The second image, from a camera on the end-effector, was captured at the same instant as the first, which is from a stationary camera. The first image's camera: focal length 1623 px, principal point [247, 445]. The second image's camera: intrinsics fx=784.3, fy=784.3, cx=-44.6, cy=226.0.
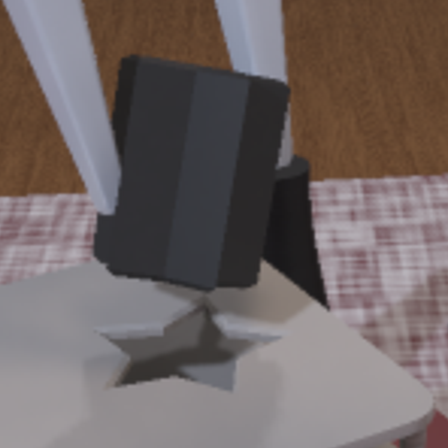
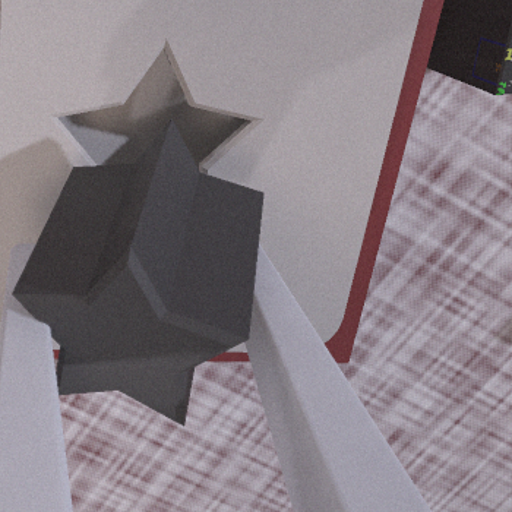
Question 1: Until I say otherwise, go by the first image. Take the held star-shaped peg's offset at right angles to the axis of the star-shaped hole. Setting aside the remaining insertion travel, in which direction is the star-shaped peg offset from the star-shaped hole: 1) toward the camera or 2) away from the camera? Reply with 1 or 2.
2

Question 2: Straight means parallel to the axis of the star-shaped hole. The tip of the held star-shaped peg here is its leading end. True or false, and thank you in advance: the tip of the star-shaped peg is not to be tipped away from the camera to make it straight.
False

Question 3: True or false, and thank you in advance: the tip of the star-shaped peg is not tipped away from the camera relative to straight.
True

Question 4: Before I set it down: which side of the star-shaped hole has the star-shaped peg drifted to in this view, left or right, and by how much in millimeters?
Left, 2 millimeters

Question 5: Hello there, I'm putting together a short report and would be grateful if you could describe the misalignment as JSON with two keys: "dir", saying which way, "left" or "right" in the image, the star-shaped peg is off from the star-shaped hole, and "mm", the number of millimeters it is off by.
{"dir": "left", "mm": 2}

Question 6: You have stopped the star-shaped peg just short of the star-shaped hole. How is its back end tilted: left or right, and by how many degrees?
Right, 14°
